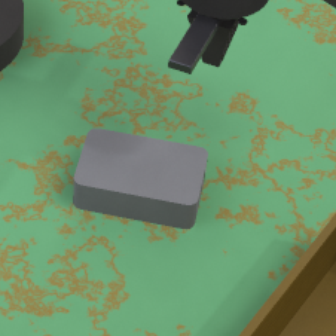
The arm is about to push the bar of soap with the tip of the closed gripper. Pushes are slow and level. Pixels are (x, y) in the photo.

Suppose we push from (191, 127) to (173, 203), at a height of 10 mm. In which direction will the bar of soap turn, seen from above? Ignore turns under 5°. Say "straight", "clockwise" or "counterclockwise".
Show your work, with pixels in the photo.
In the photo, it goes mostly down.
The center of mass is at (140, 177).
The push's line passes right of the center of mass.
Pushing down, right of the center of mass, turns it clockwise.
Answer: clockwise
